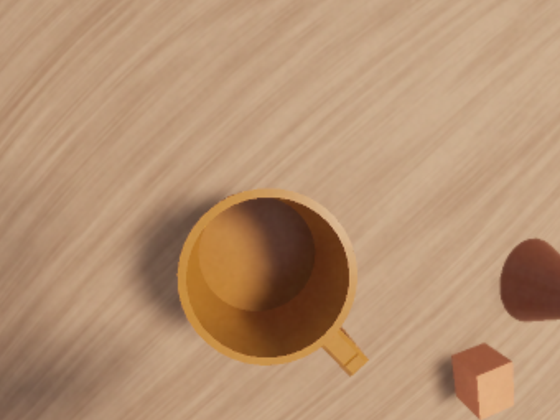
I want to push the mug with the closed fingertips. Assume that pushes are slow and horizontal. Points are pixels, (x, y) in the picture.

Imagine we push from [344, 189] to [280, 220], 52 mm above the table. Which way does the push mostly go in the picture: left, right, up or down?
left

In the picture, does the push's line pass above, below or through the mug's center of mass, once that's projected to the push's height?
Above it

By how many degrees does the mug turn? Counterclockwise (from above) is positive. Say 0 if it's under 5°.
23
